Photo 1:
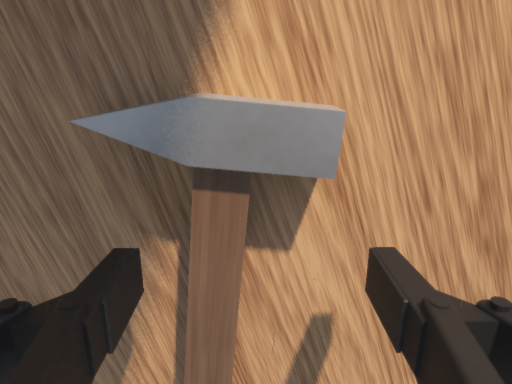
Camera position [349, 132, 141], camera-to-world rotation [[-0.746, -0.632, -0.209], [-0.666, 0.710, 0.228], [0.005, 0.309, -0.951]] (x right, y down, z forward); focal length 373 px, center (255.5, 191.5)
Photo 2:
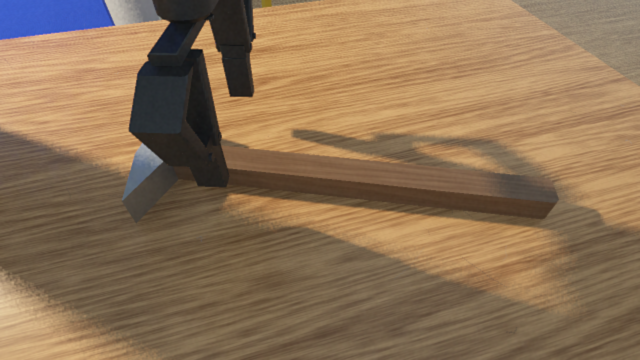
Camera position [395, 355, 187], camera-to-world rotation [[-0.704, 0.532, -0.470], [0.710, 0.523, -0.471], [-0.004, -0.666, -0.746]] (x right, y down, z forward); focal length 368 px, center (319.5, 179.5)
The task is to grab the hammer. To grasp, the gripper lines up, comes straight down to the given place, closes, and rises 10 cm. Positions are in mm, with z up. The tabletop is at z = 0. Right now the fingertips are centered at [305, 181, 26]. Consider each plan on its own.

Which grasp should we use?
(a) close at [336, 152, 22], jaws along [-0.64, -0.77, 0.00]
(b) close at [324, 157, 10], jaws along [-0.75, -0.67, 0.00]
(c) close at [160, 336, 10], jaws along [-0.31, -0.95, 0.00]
(b)

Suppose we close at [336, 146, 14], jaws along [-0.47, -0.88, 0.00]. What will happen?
It's held firmly, and lifts cleanly.

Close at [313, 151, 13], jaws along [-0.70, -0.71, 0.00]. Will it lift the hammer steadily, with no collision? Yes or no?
Yes

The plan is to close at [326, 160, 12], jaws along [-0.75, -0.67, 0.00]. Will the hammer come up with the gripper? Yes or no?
Yes

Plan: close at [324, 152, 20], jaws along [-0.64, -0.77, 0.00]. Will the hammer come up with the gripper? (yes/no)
no

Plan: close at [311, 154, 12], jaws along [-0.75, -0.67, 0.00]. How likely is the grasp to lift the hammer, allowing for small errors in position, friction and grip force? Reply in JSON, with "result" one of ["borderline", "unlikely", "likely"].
{"result": "likely"}

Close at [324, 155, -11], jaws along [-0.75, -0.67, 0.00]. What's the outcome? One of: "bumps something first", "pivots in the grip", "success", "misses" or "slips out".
bumps something first

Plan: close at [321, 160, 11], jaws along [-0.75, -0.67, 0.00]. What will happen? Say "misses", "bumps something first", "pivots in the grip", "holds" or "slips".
holds

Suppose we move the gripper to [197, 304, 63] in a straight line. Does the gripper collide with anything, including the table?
No
